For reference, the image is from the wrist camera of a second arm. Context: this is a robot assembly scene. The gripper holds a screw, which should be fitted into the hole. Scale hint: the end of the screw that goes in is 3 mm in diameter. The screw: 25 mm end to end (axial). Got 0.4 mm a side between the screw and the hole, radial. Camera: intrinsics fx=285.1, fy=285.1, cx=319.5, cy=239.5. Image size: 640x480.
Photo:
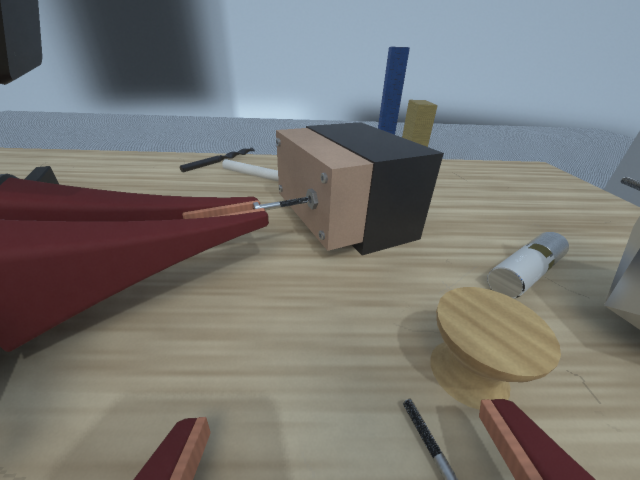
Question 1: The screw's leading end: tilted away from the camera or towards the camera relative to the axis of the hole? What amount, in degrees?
Away, 0.3°

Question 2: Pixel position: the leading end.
[307, 199]

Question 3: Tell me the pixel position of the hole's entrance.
[309, 199]

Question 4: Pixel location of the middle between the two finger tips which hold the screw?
[262, 210]

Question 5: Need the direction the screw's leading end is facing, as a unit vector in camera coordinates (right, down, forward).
[0.90, -0.22, 0.38]

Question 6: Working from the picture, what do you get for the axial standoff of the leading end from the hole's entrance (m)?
0.0012 m

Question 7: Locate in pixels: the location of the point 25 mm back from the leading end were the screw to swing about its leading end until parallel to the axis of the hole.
[254, 208]

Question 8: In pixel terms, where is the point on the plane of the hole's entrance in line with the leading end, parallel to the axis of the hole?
[309, 199]
